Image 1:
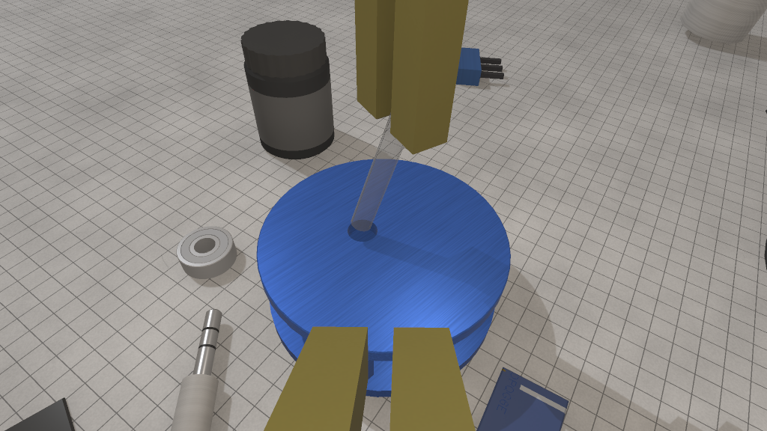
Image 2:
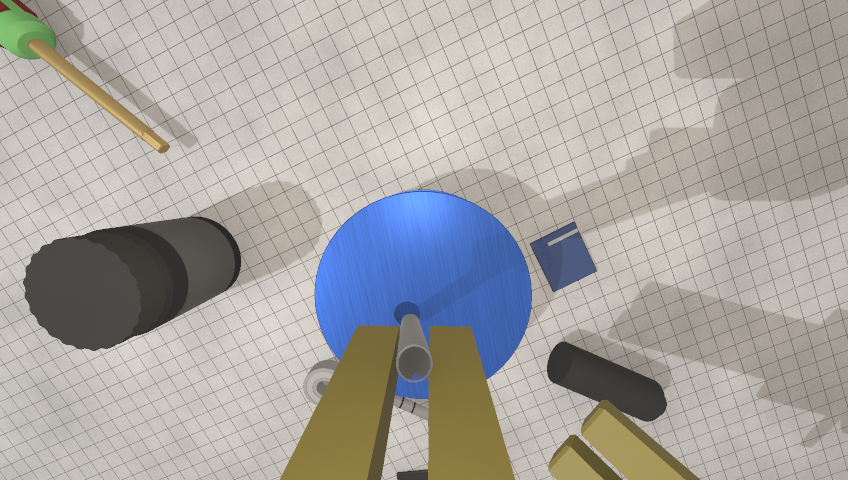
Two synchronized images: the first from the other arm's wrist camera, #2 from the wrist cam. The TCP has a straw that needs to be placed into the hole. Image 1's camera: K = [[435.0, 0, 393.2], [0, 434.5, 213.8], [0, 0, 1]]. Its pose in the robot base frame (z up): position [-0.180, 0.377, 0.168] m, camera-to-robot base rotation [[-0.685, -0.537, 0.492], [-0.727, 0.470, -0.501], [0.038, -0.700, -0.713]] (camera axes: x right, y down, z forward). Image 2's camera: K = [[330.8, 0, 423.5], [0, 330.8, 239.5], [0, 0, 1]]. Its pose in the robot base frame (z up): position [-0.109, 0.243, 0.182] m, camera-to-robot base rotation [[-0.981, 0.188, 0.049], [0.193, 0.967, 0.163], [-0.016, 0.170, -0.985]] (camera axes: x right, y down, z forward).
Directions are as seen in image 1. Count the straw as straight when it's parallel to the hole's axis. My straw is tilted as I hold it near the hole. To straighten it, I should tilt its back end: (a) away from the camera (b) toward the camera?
b
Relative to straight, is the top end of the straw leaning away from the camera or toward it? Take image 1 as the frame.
It leans 5 degrees away from the camera.
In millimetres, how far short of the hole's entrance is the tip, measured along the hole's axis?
6.4 mm
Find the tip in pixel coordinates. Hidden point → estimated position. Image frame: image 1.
(360, 224)
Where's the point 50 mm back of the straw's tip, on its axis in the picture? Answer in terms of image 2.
(412, 342)
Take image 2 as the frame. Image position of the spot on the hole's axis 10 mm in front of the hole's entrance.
(405, 322)
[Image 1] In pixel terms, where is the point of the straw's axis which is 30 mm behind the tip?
(384, 163)
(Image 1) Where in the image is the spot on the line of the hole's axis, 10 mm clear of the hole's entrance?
(362, 213)
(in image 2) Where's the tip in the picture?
(410, 323)
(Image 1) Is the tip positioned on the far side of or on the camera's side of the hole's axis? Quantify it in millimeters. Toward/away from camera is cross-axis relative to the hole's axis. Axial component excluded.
camera's side, 2.4 mm
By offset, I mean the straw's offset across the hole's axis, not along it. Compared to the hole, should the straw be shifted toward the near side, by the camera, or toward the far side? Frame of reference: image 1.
Toward the far side, 2.4 mm.
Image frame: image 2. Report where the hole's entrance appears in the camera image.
(407, 313)
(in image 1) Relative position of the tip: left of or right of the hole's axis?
left
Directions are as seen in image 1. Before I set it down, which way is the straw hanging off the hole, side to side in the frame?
Left
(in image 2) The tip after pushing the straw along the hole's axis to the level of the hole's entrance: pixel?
(411, 317)
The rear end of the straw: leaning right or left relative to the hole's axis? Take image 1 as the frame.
right
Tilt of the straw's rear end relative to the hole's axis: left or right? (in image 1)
right
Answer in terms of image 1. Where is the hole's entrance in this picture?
(362, 230)
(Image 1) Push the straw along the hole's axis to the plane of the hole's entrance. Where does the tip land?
(361, 234)
